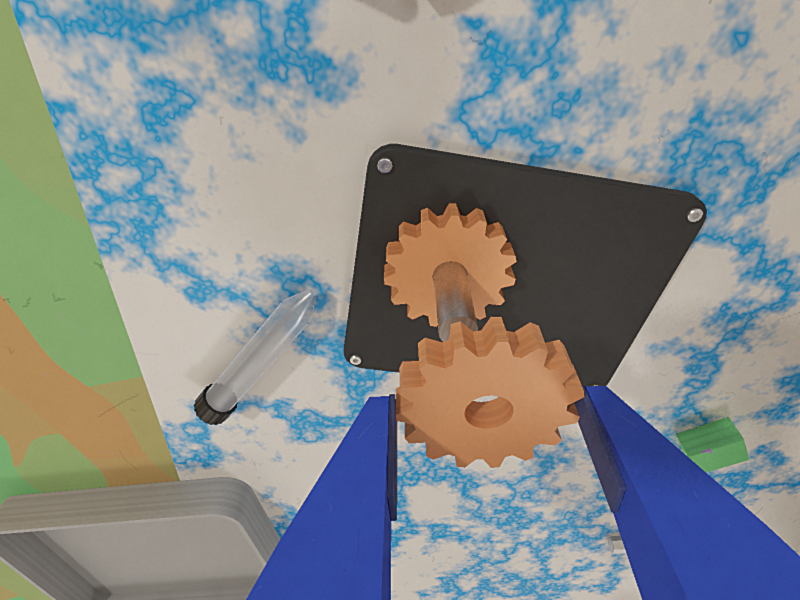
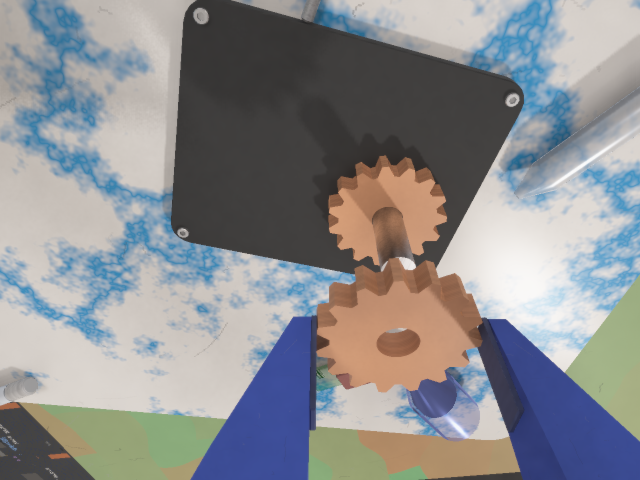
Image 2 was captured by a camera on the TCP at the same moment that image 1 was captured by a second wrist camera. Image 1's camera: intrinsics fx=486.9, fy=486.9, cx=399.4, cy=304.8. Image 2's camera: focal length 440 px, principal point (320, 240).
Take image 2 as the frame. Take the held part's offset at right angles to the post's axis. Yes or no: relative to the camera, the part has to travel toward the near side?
No
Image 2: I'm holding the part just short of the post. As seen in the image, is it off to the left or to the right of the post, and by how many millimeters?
To the left, 4.2 mm
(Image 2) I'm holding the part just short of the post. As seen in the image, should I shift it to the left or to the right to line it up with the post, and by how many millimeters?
To the right, 4.2 mm
